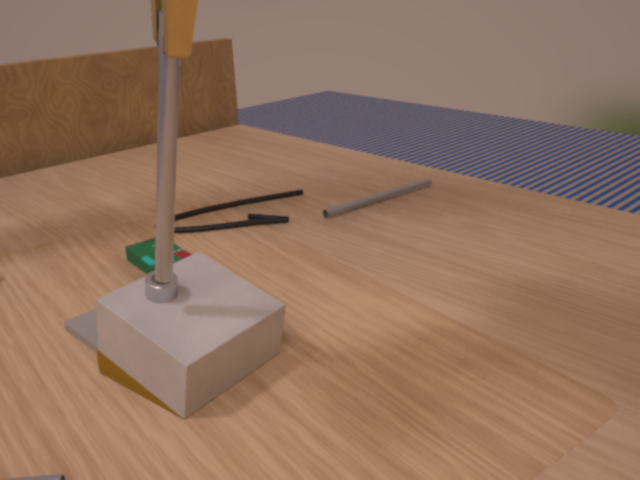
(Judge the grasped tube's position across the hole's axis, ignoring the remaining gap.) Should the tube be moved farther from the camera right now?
Yes
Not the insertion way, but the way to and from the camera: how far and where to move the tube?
14 mm farther from the camera
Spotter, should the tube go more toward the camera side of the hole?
No
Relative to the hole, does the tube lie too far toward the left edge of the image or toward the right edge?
It lies too far toward the right edge.
